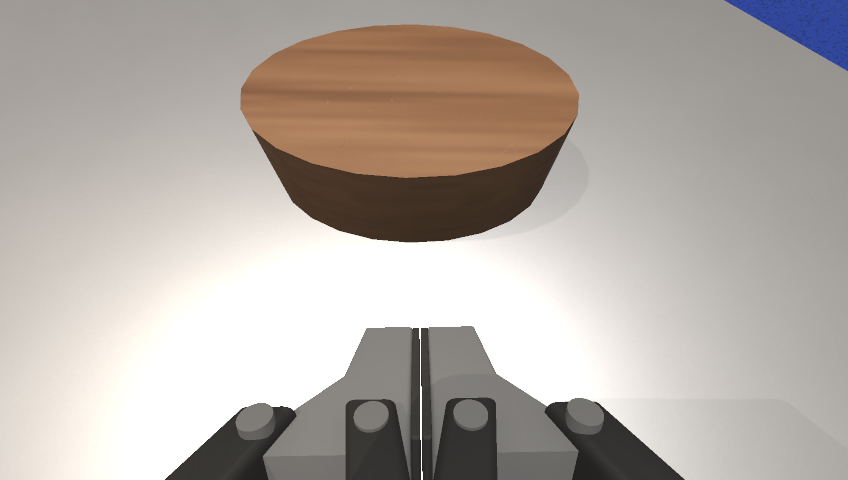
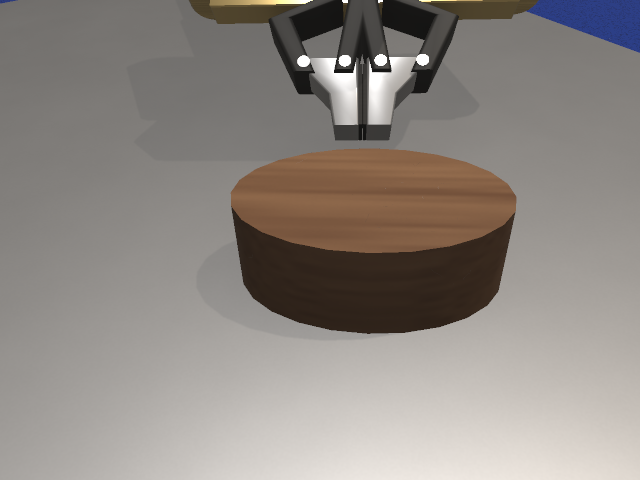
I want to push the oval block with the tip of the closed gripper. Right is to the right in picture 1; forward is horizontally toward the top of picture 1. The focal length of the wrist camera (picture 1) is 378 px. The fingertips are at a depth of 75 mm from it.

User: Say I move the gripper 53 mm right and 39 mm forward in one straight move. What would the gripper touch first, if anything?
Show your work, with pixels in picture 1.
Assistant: Path of the gripper's tip: (420, 359) to (638, 195)
Height above the table: 16 mm to 16 mm
Nothing is in the way.
Answer: Nothing

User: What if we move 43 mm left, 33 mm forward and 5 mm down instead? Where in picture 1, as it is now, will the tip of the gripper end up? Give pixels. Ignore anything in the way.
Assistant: (248, 226)

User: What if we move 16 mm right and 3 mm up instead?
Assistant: (501, 357)

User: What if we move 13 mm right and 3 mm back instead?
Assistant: (487, 374)
